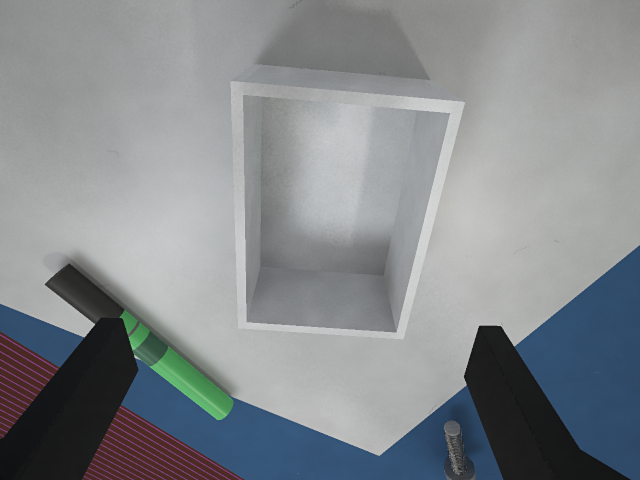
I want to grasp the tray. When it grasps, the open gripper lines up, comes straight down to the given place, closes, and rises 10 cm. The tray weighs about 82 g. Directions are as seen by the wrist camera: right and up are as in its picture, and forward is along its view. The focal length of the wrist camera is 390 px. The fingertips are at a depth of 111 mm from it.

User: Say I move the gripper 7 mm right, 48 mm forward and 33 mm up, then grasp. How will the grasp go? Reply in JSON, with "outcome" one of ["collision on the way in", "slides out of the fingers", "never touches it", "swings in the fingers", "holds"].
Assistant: {"outcome": "holds"}

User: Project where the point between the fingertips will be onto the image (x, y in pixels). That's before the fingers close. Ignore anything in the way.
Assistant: [322, 235]

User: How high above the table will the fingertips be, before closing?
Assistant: 46 mm

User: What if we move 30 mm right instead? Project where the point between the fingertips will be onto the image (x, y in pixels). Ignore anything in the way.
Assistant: [407, 349]

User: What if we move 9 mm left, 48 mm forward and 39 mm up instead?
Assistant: [285, 221]

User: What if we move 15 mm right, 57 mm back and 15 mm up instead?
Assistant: [388, 358]

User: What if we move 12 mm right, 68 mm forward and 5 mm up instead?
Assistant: [334, 297]

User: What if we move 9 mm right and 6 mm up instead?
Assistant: [333, 328]

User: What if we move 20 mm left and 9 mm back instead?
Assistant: [224, 359]

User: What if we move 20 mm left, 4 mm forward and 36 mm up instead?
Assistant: [235, 224]
